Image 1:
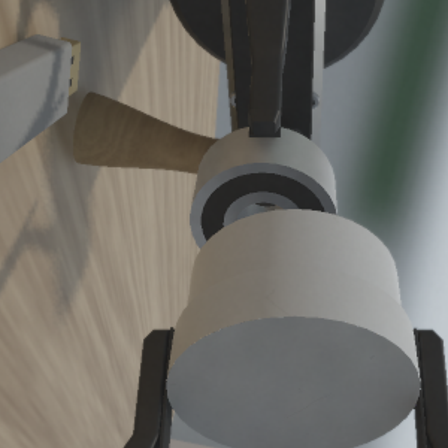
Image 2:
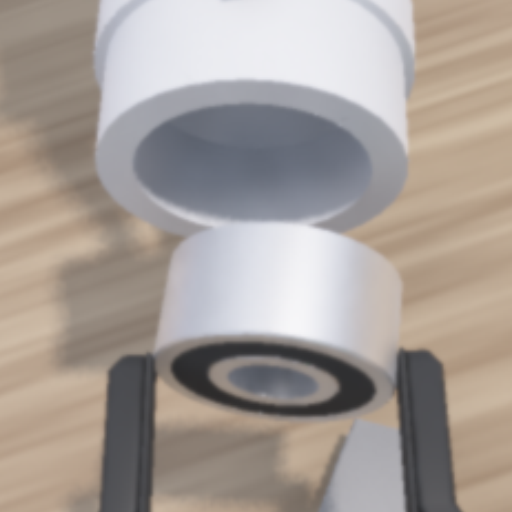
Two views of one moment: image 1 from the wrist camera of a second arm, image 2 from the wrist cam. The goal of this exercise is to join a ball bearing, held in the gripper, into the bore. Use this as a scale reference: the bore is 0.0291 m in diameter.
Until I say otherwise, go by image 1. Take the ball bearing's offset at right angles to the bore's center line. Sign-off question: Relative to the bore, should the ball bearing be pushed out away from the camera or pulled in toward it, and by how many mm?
Out away from the camera, 4.0 mm
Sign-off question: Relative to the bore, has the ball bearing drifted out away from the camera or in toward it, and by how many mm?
In toward the camera, 4.0 mm
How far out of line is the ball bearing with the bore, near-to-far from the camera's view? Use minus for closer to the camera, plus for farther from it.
-4.0 mm
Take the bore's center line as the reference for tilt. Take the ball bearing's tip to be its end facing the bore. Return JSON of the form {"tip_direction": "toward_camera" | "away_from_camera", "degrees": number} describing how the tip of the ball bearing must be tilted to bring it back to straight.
{"tip_direction": "away_from_camera", "degrees": 6}
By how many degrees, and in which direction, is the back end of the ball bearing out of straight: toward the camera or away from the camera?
6°, away from the camera
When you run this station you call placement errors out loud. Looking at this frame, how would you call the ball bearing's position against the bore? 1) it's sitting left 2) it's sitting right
1
